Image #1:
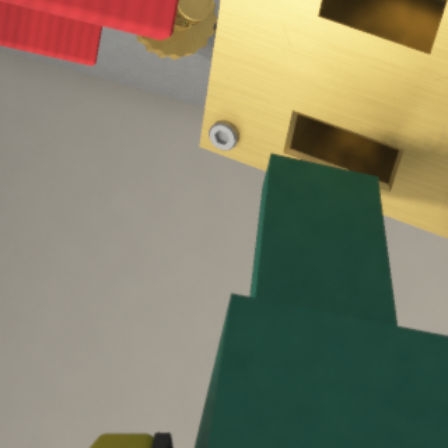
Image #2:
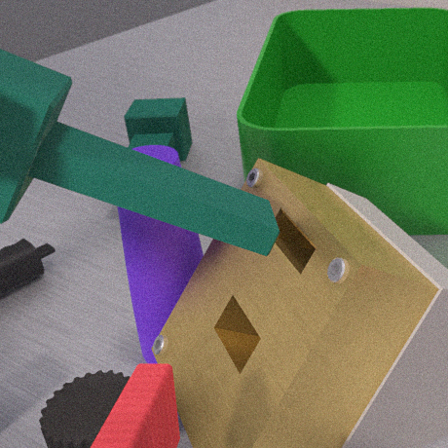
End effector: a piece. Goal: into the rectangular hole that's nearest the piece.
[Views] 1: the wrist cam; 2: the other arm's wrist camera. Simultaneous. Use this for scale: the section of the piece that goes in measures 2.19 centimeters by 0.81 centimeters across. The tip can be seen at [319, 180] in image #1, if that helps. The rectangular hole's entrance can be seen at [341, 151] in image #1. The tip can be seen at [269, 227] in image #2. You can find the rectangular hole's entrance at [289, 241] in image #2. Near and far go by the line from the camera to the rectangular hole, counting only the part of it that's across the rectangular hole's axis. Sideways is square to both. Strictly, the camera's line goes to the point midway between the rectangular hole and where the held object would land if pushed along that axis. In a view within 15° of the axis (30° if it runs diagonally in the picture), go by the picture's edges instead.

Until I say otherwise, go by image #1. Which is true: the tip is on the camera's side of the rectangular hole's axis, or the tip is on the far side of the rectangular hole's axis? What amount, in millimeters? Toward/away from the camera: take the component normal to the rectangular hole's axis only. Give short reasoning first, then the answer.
Image #1: tip at [319, 180], rectangular hole at [341, 151]
Image #2: tip at [269, 227], rectangular hole at [289, 241]
Let g be the gap along the axis, d the offset away from image #1's camera, and s the offset to the right in image #1
s ≈ -0.5 mm
In image #1 it looks 7.3 mm out along the axis: 0.52 g + 0.85 d = 7.3
In image #2 it looks 6.4 mm out along the axis: 0.81 g - 0.34 d + 0.48 s = 6.4
Solving: g = 9.4 mm, d = 2.8 mm
Answer: Far side, 2.8 mm
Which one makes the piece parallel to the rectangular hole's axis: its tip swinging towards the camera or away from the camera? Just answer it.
Towards
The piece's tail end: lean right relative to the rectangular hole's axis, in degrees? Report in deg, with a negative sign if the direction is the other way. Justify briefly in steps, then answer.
Tip at [319, 180]
50 mm back along its center line: [320, 343]
If it were straight, that would be at [219, 335]
The difference has a component of 88.8 px right
At about 6.64 px/mm, that's 88.8 / 6.64 = 13.4 mm
Its tail end leans asin(13.4 / 50) = 16° that way, so its tip points left
Answer: +16
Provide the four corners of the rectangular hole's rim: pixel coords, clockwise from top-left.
[296, 115], [398, 152], [387, 186], [288, 150]
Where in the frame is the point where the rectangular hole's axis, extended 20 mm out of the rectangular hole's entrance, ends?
[311, 198]
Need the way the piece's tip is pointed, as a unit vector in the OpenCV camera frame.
[0.00, -0.54, 0.84]
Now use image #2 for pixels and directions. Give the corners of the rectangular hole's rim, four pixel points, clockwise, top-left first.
[280, 211], [313, 248], [298, 274], [266, 235]
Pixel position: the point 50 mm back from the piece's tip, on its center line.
[89, 163]
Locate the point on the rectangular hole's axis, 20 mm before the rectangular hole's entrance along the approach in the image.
[232, 223]
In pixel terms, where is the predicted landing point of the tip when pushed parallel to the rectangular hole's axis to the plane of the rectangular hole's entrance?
[295, 236]
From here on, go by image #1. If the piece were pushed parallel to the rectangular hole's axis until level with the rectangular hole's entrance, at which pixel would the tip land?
[333, 160]
